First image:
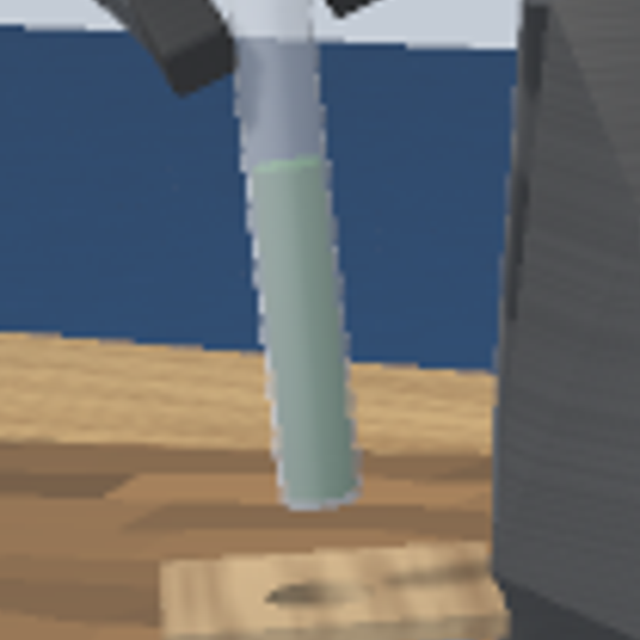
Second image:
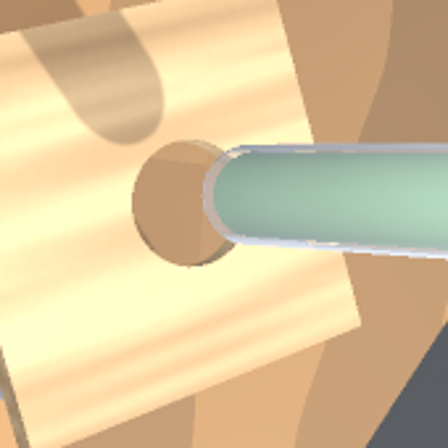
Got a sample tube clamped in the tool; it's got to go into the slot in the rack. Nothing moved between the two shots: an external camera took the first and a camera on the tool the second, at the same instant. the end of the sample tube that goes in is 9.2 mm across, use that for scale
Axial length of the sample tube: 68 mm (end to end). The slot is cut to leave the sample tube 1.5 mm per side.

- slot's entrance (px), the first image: (321, 594)
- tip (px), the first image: (322, 500)
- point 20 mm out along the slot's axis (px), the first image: (314, 414)
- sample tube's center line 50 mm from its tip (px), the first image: (273, 52)
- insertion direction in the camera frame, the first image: [0.04, 1.00, 0.04]
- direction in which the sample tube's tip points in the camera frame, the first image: [0.10, 0.99, 0.05]
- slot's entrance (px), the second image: (192, 203)
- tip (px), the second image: (243, 194)
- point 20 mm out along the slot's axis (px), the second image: (307, 193)
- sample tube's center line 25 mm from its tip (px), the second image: (409, 199)
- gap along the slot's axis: 10.2 mm
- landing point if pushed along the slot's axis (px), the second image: (186, 199)
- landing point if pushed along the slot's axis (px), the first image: (325, 592)

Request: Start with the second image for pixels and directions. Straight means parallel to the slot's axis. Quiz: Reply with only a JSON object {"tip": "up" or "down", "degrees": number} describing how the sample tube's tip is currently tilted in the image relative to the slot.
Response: {"tip": "up", "degrees": 4}

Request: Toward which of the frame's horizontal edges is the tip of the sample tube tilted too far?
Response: Toward the top edge

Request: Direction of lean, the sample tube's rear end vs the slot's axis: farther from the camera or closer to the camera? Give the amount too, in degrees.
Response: farther, 1 degree
